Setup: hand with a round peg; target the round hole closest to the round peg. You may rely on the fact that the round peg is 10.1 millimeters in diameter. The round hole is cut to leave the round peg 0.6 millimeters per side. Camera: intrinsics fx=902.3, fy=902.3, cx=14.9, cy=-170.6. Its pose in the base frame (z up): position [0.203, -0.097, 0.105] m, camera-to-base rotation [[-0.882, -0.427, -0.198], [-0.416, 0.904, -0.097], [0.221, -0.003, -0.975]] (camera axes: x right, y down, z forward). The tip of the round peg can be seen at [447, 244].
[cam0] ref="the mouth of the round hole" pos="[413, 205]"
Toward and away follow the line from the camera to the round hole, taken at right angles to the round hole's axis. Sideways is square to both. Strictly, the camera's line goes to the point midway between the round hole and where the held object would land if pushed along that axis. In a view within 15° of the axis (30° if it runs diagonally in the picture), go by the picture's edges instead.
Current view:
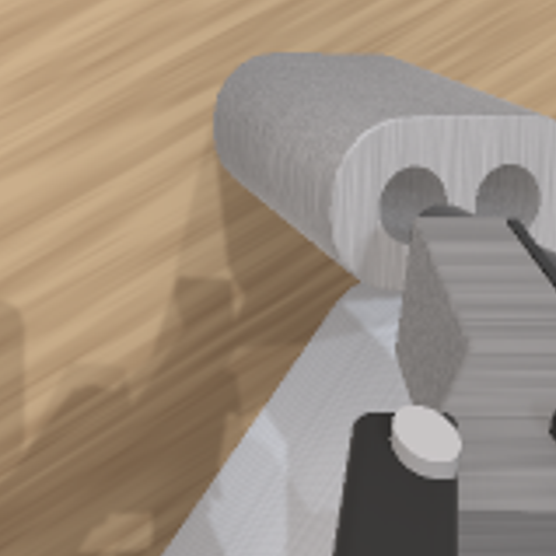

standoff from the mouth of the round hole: 11 mm
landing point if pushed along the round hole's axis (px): [392, 209]
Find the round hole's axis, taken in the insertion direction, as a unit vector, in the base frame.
[0.00, 0.00, -1.00]
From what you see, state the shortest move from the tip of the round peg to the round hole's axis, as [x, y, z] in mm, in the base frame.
[-2.9, -1.6, 0.0]
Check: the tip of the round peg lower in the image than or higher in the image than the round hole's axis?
lower
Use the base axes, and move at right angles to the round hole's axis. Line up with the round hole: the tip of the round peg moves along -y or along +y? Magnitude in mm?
-y, 2 mm
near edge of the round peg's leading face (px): [412, 223]
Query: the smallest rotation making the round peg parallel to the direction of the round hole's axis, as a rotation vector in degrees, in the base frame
[-4, -16, 0]
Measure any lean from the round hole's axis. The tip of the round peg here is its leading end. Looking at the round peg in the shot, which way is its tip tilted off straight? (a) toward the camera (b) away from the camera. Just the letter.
b
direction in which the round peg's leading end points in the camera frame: [0.01, 0.18, 0.98]
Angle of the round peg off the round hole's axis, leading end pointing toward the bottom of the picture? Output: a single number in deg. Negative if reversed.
+2
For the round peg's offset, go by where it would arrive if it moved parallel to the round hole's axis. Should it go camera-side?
No.
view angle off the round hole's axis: 41°
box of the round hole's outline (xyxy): [378, 166, 447, 244]
